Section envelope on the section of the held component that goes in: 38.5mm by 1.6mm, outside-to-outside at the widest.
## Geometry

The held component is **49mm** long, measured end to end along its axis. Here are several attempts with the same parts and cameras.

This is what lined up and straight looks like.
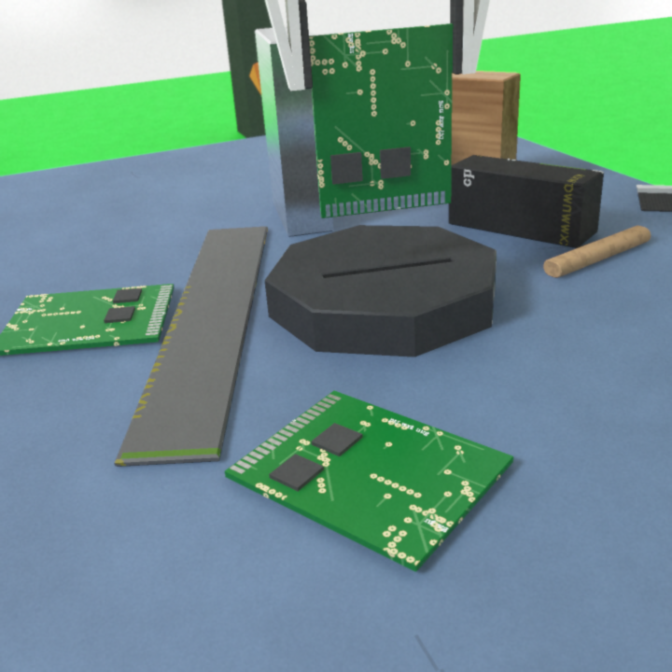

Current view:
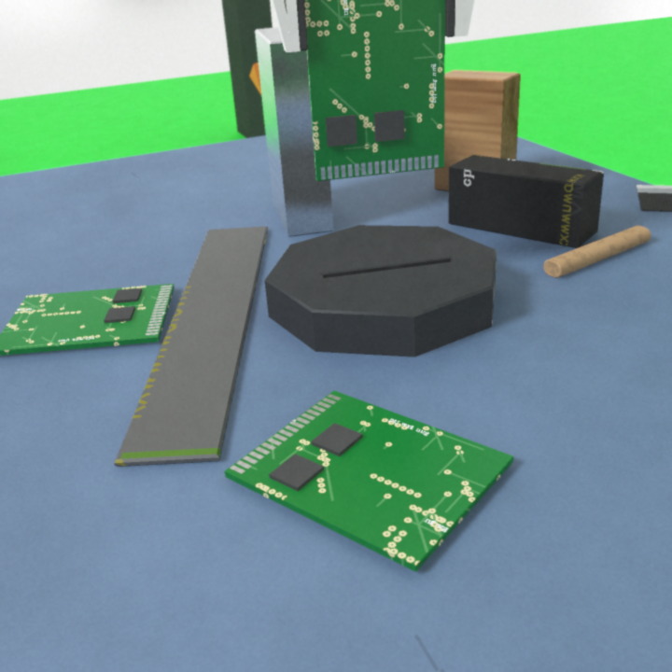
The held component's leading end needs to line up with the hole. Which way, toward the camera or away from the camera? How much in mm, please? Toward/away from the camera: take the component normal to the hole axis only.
toward, 8 mm

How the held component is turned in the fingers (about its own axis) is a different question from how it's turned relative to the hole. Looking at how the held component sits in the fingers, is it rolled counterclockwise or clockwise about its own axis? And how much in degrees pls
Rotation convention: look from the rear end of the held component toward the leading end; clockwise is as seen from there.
0 deg

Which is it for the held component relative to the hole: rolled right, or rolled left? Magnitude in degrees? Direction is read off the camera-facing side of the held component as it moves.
0 deg

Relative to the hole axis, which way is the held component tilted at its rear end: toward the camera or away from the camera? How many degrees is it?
away, 1 deg

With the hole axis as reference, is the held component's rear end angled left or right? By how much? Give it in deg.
0 deg
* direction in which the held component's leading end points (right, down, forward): [0.06, 0.88, 0.46]

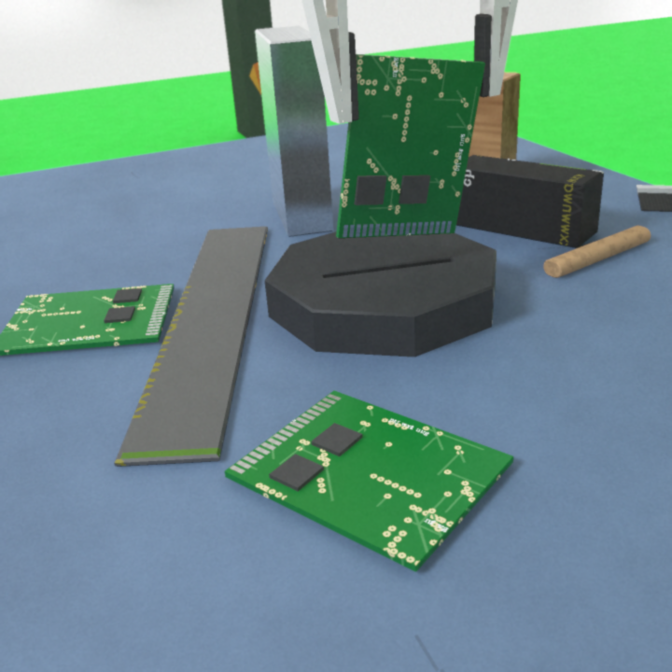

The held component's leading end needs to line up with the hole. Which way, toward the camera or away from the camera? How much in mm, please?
away, 2 mm

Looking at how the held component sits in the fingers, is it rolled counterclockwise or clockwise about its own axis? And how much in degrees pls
clockwise, 4 deg

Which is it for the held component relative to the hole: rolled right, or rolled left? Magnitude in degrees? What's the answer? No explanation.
right, 13 deg

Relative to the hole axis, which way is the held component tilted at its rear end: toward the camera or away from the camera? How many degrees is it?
away, 2 deg

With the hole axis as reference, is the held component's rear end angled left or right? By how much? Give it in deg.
right, 9 deg
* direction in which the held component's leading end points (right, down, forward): [-0.10, 0.89, 0.44]

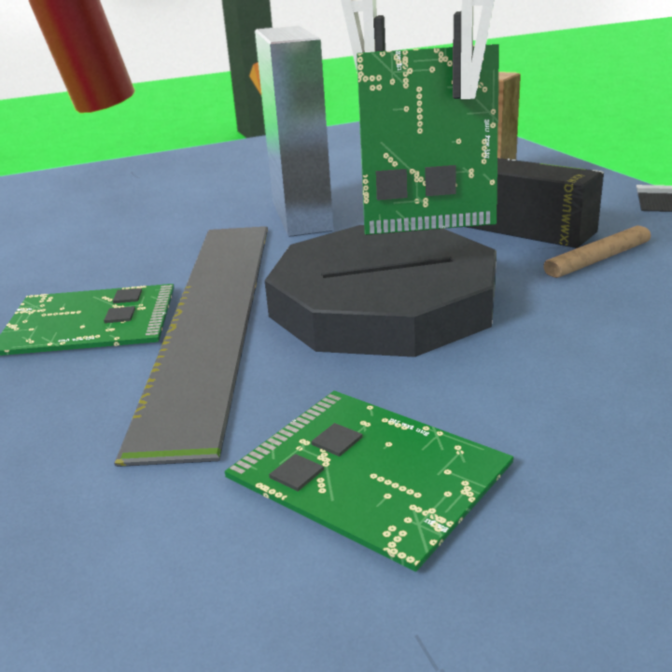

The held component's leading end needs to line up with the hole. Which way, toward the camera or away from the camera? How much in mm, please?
away, 2 mm

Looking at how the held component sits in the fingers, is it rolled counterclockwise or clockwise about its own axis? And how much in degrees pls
counterclockwise, 19 deg

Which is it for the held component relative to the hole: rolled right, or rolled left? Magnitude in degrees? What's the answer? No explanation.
left, 4 deg

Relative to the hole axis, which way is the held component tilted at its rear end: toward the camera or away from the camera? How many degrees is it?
away, 7 deg

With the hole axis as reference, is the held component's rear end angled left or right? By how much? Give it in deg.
0 deg
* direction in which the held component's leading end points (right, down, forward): [0.06, 0.93, 0.36]

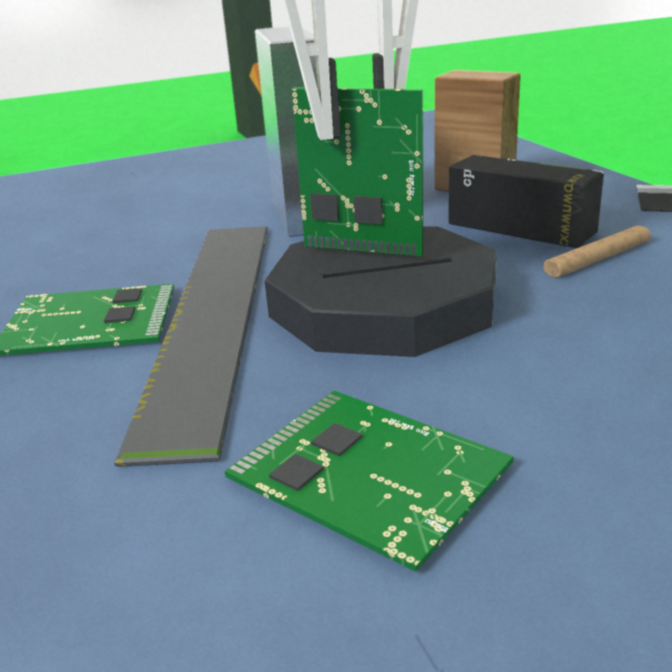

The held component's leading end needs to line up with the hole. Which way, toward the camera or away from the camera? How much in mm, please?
toward, 10 mm

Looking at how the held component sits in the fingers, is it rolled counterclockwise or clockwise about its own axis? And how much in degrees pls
clockwise, 30 deg

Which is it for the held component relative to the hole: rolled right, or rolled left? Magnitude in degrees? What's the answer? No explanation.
left, 30 deg

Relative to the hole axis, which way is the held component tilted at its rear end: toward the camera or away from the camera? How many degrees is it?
toward, 1 deg

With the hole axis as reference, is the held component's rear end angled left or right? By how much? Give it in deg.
0 deg
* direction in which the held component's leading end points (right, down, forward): [0.05, 0.87, 0.48]

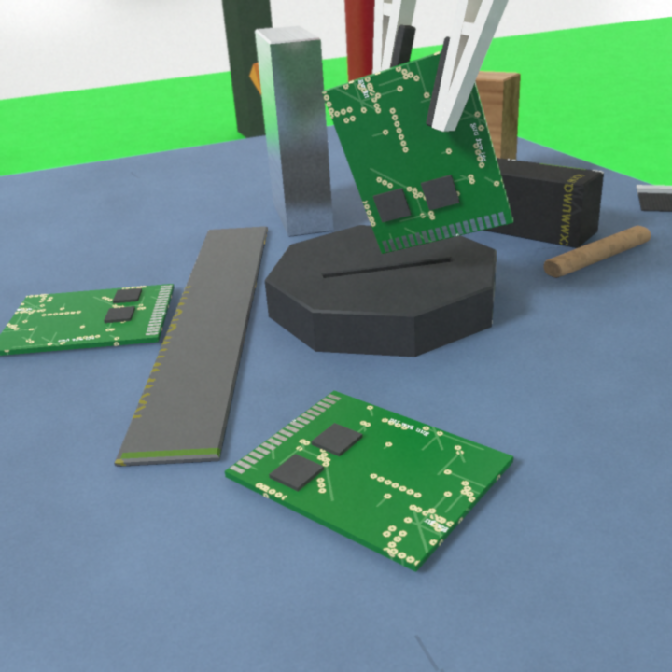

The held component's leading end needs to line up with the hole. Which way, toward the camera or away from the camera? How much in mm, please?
away, 8 mm

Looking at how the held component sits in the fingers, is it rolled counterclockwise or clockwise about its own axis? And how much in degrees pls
counterclockwise, 33 deg

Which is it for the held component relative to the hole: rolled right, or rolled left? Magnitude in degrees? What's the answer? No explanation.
left, 24 deg

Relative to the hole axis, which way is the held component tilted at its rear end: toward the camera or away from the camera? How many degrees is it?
toward, 2 deg

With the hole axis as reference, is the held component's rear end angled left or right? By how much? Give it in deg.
left, 17 deg
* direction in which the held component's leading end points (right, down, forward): [0.35, 0.82, 0.45]
